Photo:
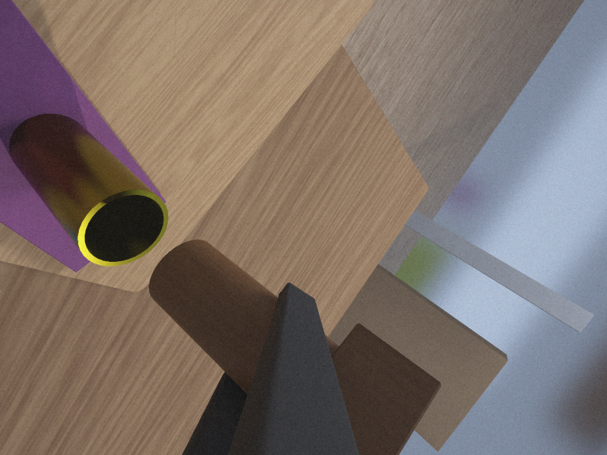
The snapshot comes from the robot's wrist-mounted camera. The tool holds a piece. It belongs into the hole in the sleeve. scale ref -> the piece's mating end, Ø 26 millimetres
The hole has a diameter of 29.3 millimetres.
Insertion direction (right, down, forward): [-0.71, -0.52, 0.47]
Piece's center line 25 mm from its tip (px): (232, 315)
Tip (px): (184, 272)

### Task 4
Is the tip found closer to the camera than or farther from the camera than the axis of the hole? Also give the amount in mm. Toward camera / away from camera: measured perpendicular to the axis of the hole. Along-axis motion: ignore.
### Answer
2.7 mm farther
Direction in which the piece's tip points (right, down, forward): [-0.75, -0.49, 0.45]
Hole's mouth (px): (127, 229)
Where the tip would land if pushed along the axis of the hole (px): (140, 226)
